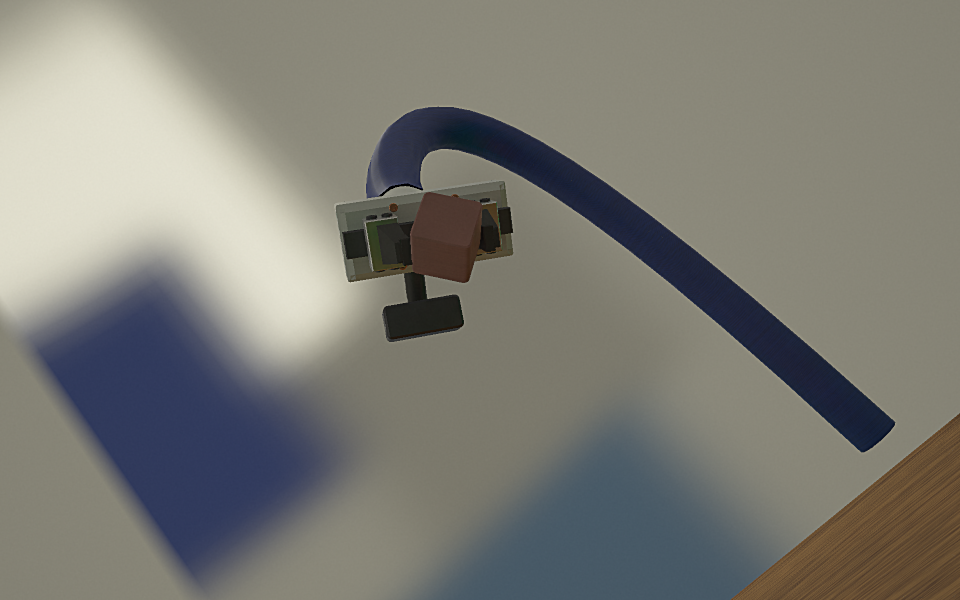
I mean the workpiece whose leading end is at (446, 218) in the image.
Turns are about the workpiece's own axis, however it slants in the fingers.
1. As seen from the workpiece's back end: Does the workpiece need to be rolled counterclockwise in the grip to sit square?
No

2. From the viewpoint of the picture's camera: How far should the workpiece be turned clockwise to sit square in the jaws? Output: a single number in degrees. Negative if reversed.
-27
